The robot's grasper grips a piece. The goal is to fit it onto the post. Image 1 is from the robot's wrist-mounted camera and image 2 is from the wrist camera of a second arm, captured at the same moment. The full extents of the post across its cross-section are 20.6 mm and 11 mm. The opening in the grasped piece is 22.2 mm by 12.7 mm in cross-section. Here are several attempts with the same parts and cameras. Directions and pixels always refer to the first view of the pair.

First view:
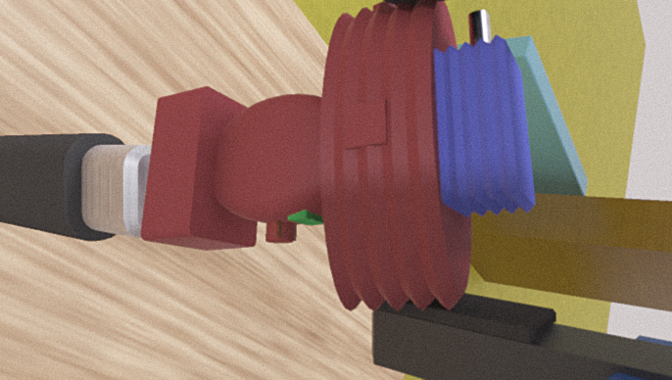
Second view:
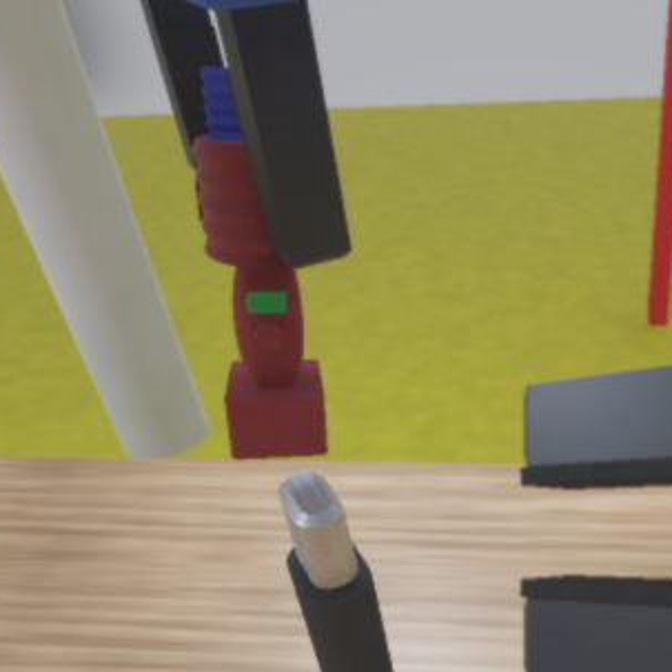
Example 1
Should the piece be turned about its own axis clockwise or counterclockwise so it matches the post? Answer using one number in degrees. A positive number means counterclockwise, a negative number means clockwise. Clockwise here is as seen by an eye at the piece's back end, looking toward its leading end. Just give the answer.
16

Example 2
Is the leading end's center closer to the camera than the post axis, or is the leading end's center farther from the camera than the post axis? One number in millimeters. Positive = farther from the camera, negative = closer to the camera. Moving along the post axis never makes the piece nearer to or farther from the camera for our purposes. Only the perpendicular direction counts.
-2.2

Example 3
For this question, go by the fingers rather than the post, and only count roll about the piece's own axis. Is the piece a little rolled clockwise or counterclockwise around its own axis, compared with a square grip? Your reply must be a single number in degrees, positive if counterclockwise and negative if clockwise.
-16

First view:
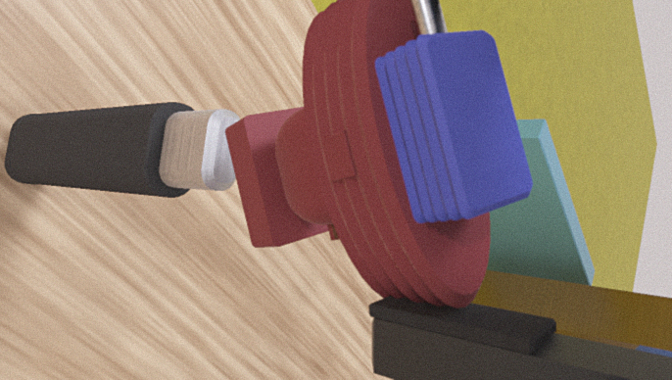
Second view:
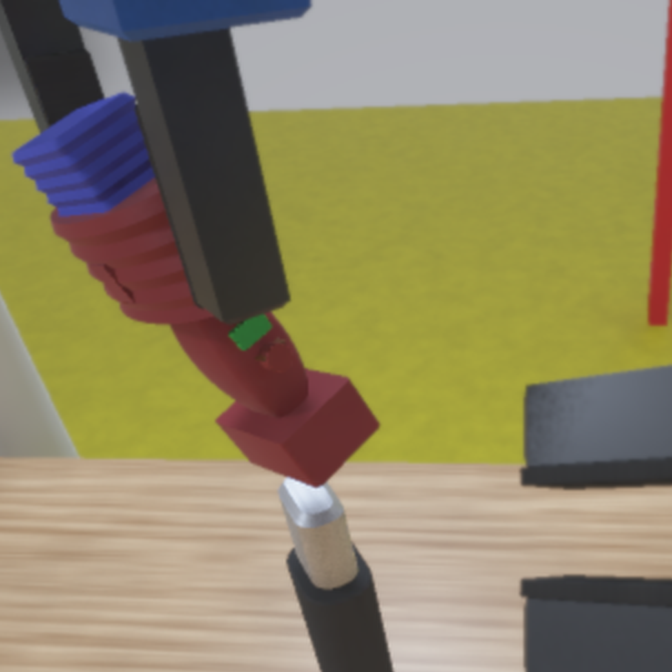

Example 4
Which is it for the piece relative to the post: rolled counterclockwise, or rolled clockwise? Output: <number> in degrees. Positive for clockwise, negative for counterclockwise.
-18

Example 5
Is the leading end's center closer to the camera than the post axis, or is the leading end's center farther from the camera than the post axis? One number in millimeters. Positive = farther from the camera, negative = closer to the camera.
1.6

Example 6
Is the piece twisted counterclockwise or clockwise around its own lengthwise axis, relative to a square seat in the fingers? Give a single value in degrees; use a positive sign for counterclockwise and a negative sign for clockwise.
10

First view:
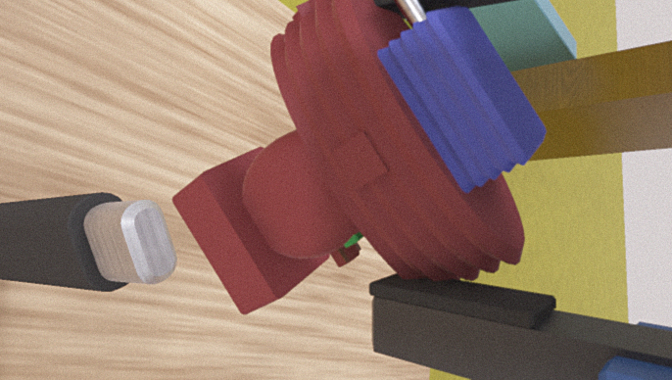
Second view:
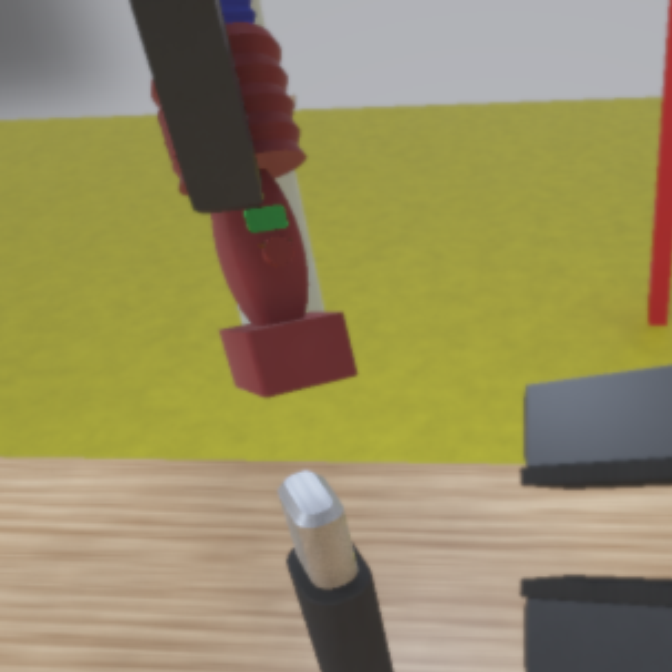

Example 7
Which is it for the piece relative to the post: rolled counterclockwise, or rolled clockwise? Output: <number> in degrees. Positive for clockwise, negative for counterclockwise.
-2

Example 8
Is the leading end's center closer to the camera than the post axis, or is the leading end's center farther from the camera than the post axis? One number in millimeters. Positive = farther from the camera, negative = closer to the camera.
2.8

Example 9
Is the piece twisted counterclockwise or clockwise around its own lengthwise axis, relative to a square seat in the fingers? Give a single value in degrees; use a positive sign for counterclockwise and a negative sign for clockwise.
19

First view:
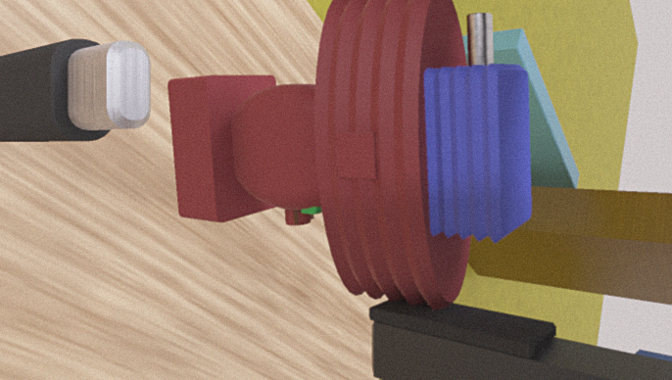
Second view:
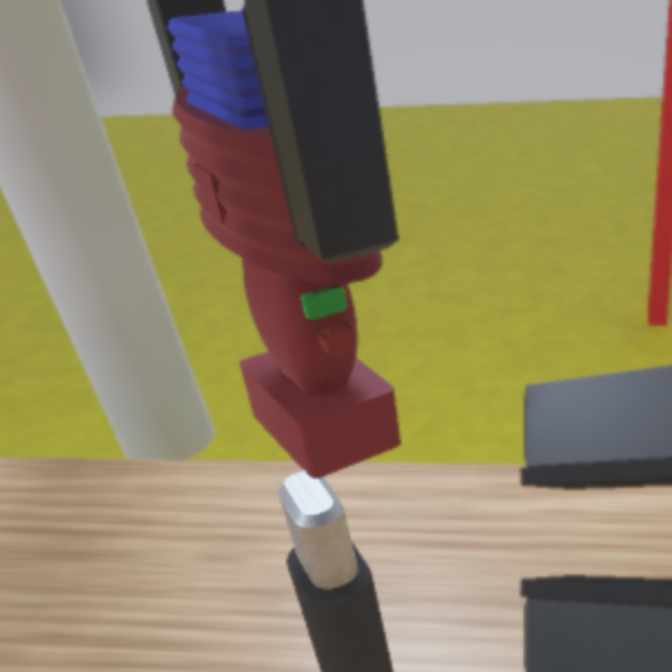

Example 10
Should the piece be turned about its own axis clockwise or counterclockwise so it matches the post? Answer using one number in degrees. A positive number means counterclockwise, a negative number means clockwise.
-6

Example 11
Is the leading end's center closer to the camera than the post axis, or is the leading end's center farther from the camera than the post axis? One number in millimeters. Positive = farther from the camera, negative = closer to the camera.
2.3

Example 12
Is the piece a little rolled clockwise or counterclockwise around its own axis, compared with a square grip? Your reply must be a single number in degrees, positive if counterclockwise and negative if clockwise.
6

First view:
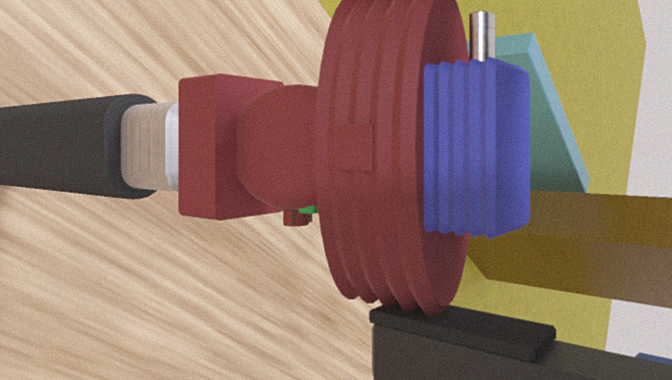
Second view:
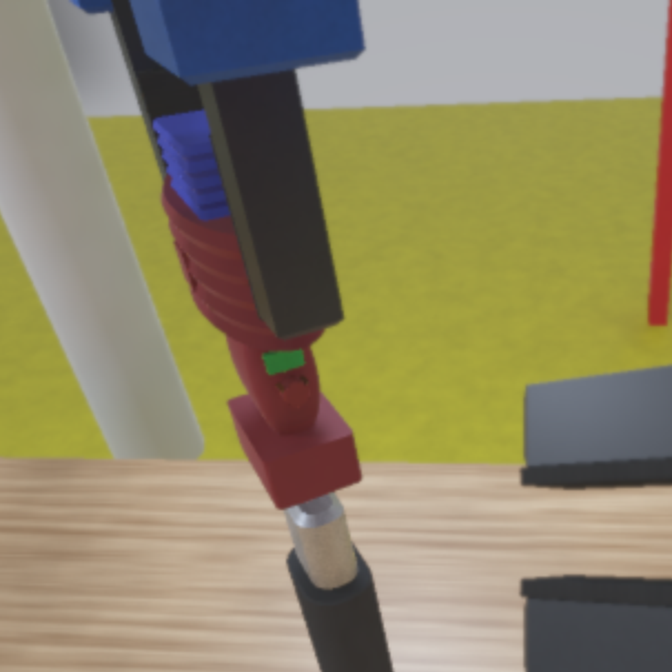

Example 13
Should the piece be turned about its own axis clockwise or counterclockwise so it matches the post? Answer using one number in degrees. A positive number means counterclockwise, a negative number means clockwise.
0

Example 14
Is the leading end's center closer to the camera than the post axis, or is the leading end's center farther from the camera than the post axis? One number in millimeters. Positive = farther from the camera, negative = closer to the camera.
0.0

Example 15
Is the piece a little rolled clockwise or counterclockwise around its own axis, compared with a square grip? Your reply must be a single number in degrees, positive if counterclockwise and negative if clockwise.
0

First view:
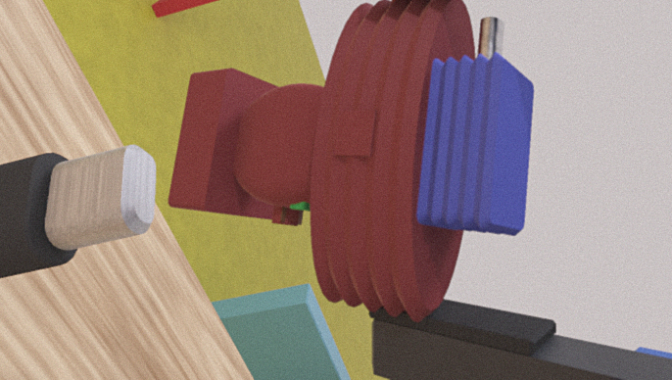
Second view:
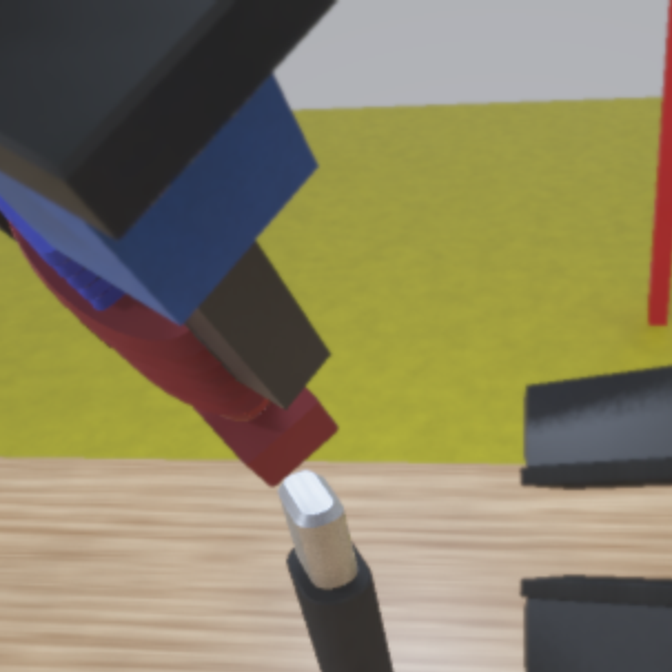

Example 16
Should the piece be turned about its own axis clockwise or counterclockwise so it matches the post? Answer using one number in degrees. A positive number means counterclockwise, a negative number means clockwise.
-10

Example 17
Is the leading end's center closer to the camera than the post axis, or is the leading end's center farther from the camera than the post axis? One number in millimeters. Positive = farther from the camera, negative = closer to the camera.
-0.9

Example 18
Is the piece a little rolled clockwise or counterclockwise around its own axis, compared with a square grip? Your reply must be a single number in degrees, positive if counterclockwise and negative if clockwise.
-12
